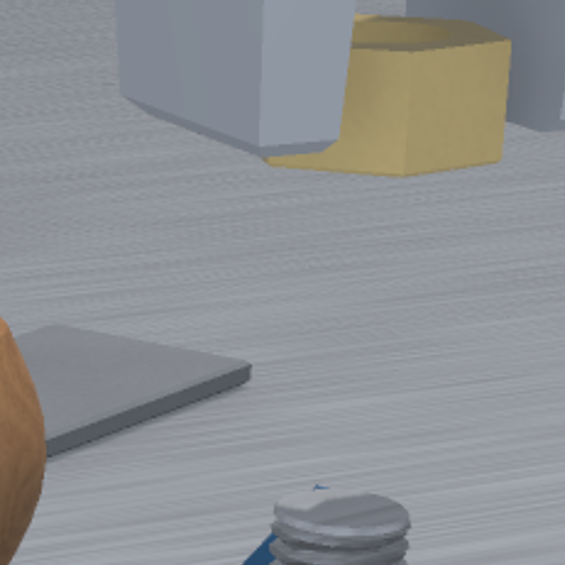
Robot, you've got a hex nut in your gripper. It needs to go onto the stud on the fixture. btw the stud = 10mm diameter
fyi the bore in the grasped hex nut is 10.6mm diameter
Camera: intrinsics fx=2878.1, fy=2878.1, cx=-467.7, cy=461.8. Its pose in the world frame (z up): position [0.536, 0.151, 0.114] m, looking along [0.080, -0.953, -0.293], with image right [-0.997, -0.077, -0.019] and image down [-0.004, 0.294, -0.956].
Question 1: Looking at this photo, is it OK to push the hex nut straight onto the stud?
Yes. It's lined up and straight, so push it straight on.
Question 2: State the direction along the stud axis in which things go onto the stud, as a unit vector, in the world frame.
[0.00, 0.00, -1.00]
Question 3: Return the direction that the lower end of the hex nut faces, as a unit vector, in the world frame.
[0.00, 0.00, -1.00]
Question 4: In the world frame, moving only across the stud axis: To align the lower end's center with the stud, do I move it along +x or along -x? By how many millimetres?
0 mm
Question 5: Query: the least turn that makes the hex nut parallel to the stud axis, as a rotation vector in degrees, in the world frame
[0, 0, 0]
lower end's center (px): (365, 153)
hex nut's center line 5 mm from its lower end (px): (370, 82)
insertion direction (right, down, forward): [0.02, 0.96, 0.29]
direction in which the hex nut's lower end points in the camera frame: [0.02, 0.96, 0.29]
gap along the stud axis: 26 mm
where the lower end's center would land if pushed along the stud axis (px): (342, 508)
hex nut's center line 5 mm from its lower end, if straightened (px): (370, 82)
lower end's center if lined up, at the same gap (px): (365, 152)
